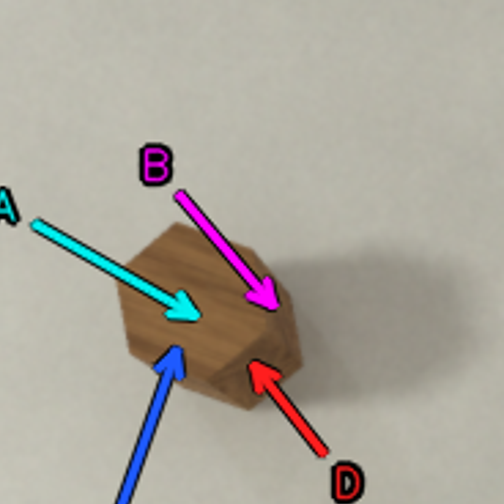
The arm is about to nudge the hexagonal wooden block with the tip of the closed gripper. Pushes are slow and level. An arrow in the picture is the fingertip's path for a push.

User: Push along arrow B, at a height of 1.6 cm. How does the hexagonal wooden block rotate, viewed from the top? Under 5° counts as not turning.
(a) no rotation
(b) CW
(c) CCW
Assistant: b
